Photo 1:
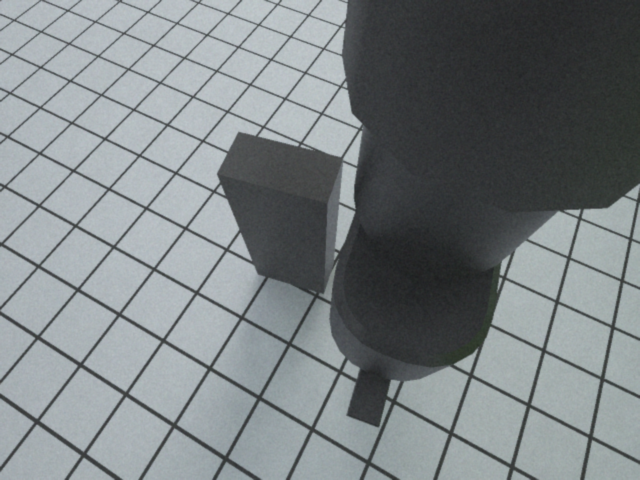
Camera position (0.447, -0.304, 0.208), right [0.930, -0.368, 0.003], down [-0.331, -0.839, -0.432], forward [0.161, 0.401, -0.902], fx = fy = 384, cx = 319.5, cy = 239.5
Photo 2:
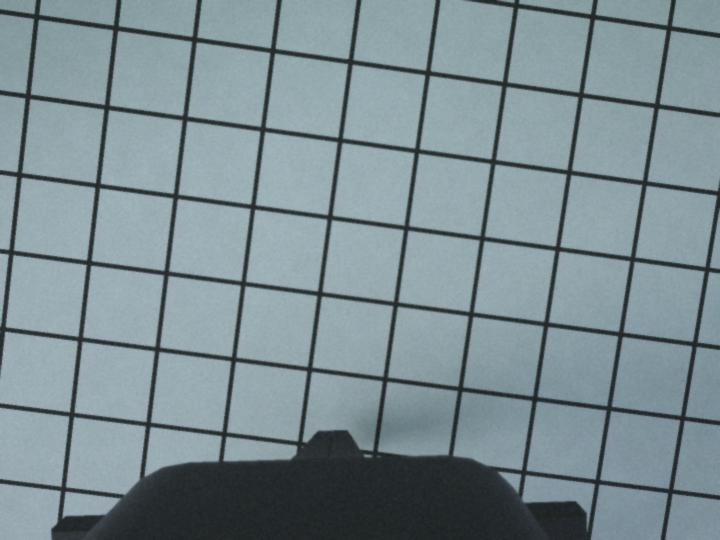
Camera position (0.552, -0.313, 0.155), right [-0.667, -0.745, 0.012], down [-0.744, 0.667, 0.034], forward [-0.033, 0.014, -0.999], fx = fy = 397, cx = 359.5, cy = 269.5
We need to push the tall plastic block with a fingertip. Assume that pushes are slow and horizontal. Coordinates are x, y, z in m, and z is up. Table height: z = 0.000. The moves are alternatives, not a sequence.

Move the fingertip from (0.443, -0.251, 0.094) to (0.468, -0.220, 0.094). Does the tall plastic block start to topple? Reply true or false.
true

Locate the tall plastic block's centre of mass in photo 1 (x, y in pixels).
(290, 230)

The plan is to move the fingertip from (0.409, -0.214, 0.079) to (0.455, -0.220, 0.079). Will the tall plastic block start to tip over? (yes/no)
yes
